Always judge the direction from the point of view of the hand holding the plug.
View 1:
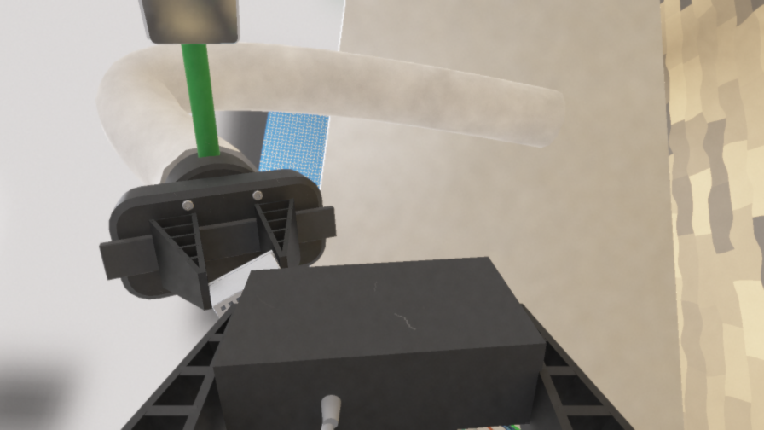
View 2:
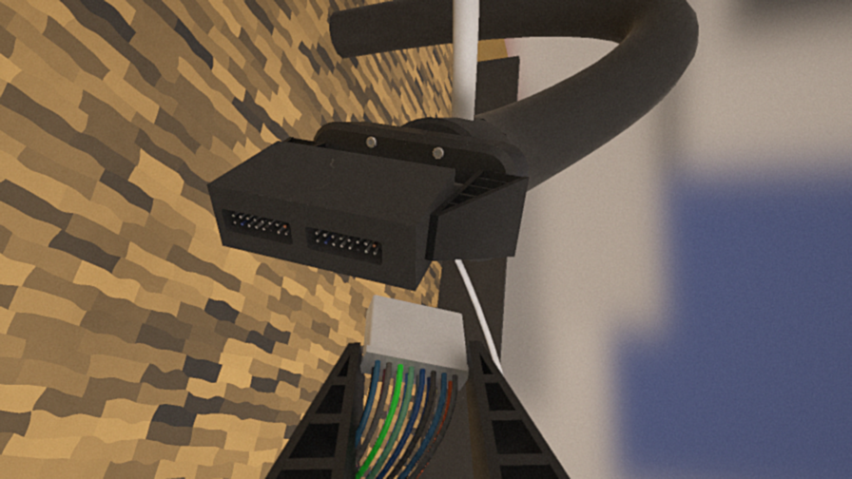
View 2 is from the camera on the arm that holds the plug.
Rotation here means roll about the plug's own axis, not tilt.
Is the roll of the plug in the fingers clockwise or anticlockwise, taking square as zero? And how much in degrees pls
19° clockwise
